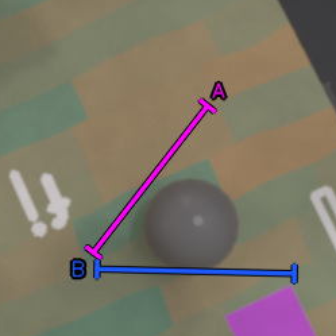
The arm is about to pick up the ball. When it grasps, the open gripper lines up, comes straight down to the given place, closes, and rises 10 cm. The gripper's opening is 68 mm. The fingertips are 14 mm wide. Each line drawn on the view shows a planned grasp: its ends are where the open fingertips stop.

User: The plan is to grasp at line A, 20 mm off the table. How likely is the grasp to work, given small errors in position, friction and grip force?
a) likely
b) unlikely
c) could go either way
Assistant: b
